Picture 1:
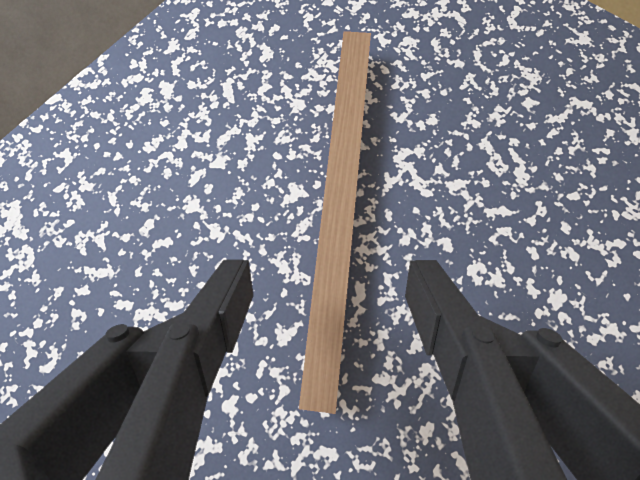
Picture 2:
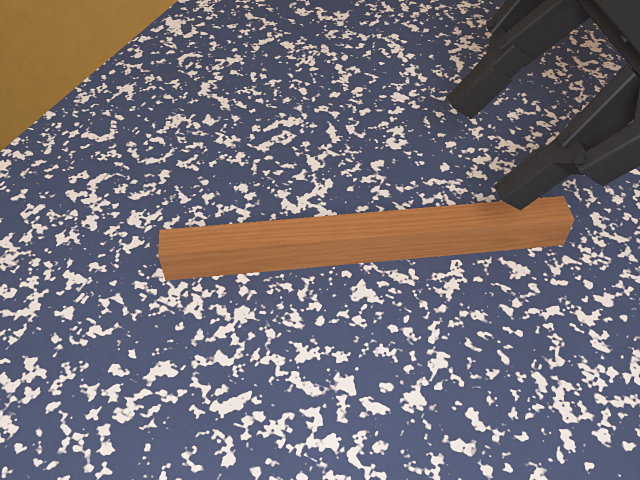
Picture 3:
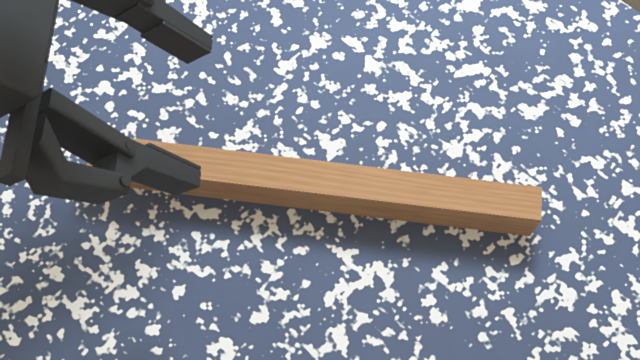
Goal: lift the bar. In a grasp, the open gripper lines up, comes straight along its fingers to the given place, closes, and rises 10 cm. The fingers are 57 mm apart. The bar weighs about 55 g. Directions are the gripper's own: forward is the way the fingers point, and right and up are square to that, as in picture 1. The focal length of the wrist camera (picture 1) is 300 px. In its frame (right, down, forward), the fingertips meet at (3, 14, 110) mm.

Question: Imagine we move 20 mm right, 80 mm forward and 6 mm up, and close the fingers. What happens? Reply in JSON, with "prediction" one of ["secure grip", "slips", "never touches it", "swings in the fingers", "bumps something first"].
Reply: {"prediction": "secure grip"}
